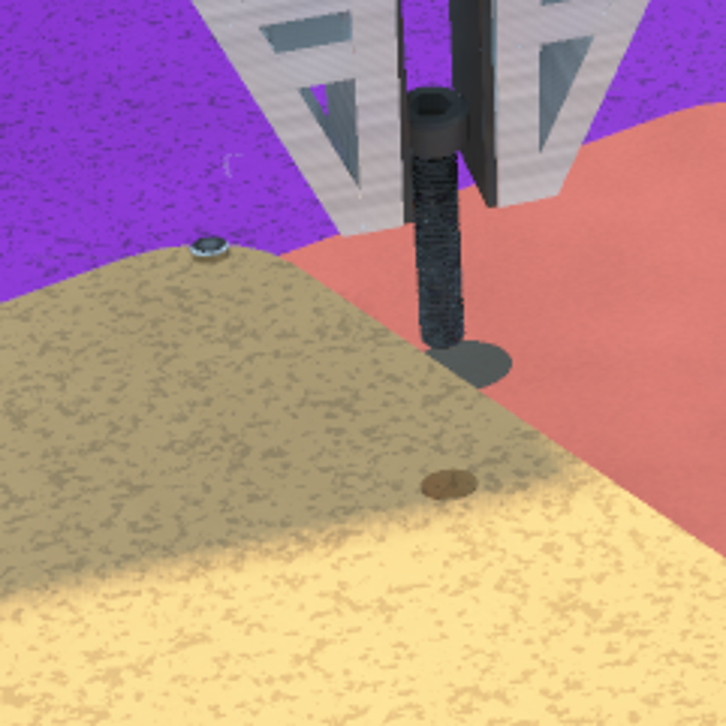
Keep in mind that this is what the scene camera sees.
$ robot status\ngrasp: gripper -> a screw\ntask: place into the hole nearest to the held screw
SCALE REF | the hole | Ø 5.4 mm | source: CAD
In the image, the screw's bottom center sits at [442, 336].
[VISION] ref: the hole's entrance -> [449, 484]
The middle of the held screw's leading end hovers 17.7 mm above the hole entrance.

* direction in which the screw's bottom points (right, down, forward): [0.00, 0.69, 0.73]
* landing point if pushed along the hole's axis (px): [458, 507]
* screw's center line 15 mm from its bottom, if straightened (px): [427, 179]
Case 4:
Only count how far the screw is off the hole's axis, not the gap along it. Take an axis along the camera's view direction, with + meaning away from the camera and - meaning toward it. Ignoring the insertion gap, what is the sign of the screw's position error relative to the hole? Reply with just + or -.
-
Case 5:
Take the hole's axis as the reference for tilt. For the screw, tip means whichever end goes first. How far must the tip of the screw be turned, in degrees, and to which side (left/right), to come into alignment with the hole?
2 degrees, right
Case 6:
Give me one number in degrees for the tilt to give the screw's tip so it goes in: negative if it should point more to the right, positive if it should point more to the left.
-2°
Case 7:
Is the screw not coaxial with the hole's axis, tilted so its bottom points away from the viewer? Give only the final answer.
yes
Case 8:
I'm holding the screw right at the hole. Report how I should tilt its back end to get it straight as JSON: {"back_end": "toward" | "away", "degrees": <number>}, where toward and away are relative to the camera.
{"back_end": "away", "degrees": 10}
